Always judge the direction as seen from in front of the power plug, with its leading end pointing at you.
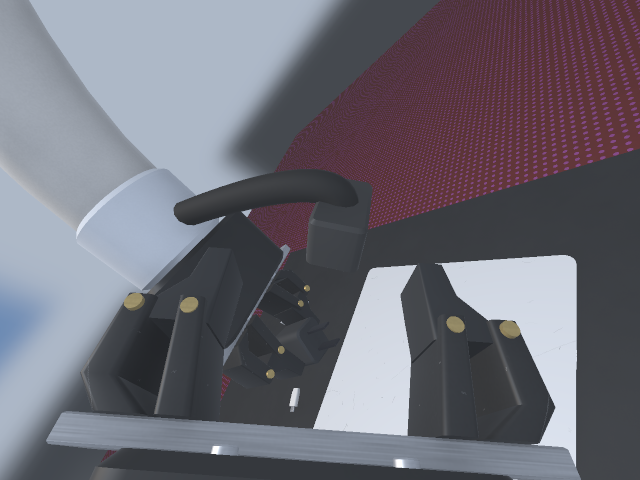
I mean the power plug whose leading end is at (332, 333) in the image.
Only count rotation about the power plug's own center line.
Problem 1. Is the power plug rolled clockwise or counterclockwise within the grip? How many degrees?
clockwise, 19.5°
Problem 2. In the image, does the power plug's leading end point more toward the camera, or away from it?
toward
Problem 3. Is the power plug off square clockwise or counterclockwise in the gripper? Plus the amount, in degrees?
clockwise, 19.5°
